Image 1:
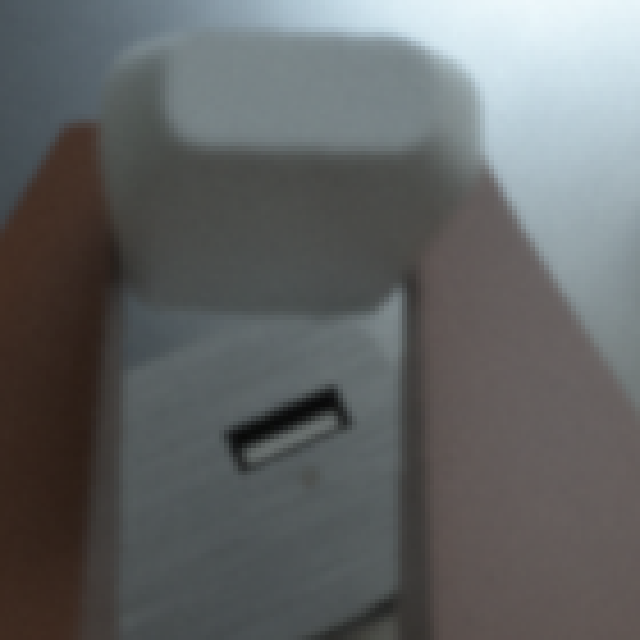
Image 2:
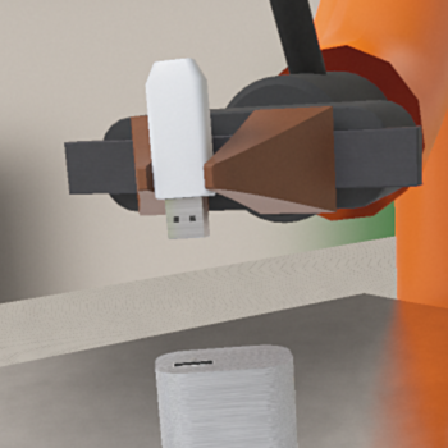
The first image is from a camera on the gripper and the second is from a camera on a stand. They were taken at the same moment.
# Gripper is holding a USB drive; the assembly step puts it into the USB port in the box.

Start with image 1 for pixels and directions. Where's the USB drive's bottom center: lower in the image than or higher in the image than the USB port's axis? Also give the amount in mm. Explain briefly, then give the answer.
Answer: Bottom at (253, 287), USB port at (288, 428)
Gap along the axis ≈ 39.8 mm
Pushed straight in, it lands at (253, 388)
Its miss has a component of 40.0 px toward the top of the picture
Scale that way ≈ 10.15 px/mm
Offset = 40.0 / 10.15 = 3.9 mm
Answer: higher, 3.9 mm

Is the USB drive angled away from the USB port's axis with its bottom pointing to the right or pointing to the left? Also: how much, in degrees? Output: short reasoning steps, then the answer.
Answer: Bottom at (253, 287)
50 mm back along its center line: (300, 93)
If it were straight, that would be at (251, 7)
The difference has a component of 47.7 px to the right
At about 22.63 px/mm, that's 47.7 / 22.63 = 2.1 mm
Its top leans asin(2.1 / 50) = 2° that way, so its bottom points to the left
Answer: left, 2°

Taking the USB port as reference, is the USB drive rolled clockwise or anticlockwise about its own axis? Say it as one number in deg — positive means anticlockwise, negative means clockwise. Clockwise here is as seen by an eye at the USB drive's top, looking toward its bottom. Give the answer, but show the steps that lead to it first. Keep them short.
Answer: Across its bottom, its midline runs from (172, 285) to (333, 290)
Matched to the USB port, that would run from (178, 319) to (326, 256)
So it's rolled about 25° clockwise
Answer: -25

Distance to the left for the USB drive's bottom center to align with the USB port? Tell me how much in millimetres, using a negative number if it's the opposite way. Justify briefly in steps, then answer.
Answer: Bottom at (253, 287), USB port at (288, 428)
Gap along the axis ≈ 39.8 mm
Pushed straight in, it lands at (253, 388)
Its miss has a component of 34.3 px to the left
Scale that way ≈ 10.25 px/mm
Offset = 34.3 / 10.25 = 3.3 mm
Answer: -3.3

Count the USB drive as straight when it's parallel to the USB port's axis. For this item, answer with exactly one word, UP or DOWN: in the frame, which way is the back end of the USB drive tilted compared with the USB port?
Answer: DOWN

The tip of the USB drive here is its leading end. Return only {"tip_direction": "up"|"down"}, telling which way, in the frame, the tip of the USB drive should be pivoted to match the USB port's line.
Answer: {"tip_direction": "down"}

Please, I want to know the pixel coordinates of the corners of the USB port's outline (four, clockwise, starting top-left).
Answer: (220, 431), (335, 382), (355, 426), (240, 476)

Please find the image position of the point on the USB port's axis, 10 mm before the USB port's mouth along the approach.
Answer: (290, 410)

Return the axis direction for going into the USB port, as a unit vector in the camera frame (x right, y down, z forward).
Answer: [0.02, 0.28, 0.96]

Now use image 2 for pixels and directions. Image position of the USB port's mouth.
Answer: (193, 363)

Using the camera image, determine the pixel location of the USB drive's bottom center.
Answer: (189, 238)

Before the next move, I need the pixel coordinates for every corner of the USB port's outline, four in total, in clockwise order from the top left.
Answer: (174, 363), (212, 360), (213, 364), (174, 367)

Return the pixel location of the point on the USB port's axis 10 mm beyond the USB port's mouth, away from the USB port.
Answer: (191, 332)

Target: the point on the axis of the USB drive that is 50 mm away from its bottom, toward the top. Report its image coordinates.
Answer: (174, 63)

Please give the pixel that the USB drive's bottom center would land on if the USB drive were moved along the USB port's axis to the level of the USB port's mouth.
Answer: (198, 367)
